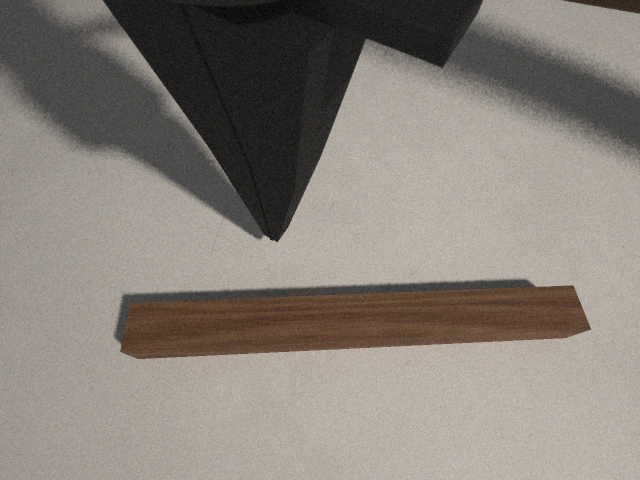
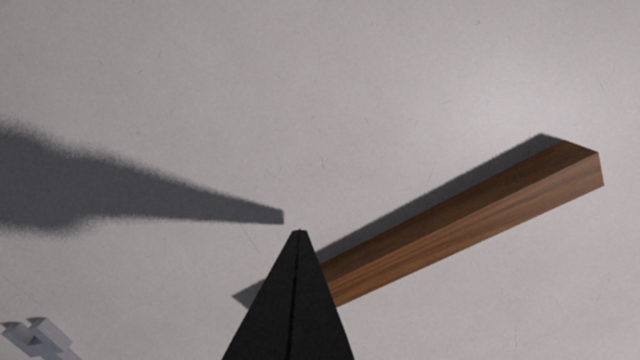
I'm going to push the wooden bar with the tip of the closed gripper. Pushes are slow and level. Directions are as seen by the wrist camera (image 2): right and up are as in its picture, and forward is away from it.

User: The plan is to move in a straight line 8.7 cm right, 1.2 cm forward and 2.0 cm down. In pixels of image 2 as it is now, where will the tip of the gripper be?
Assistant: (444, 263)

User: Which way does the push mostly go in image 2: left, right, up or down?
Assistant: right

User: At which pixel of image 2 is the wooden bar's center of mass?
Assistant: (398, 251)

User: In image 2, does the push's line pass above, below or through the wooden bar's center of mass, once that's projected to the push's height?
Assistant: Through it

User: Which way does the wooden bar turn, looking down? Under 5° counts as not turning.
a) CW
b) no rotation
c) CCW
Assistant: b
